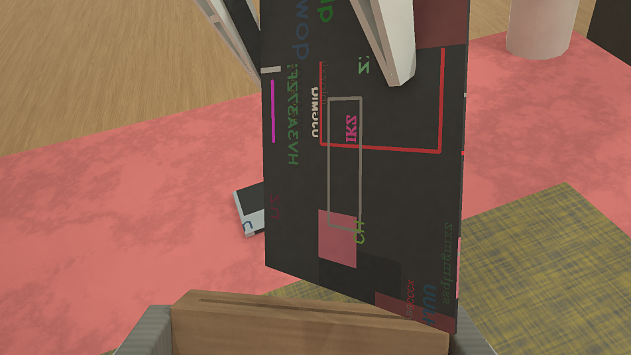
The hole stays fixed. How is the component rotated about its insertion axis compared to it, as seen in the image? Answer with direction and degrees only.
clockwise 35 degrees
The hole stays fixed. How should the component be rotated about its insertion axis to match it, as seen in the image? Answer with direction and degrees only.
counterclockwise 35 degrees
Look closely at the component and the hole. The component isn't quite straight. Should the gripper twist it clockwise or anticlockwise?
anticlockwise
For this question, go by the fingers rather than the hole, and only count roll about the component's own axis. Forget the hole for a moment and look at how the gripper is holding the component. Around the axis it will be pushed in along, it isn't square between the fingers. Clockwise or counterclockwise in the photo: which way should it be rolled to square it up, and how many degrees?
clockwise, 8 degrees
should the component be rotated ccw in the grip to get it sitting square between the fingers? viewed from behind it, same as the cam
no
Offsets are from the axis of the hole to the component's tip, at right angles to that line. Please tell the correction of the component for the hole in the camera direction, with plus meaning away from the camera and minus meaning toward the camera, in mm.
+6.9 mm
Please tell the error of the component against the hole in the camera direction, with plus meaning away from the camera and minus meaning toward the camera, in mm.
-6.9 mm
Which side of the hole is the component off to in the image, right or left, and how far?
Right, 8.3 mm
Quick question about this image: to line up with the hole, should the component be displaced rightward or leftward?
It should be displaced leftward.
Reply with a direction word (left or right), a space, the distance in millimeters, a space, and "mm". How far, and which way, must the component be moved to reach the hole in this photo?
left 8.3 mm
